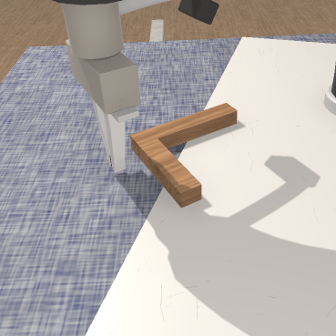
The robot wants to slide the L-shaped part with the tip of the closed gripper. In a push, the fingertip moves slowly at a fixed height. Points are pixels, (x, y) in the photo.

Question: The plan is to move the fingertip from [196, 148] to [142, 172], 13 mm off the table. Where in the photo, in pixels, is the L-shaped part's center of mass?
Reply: [179, 144]

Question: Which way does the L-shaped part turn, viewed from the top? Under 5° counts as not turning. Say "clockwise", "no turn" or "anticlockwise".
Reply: clockwise
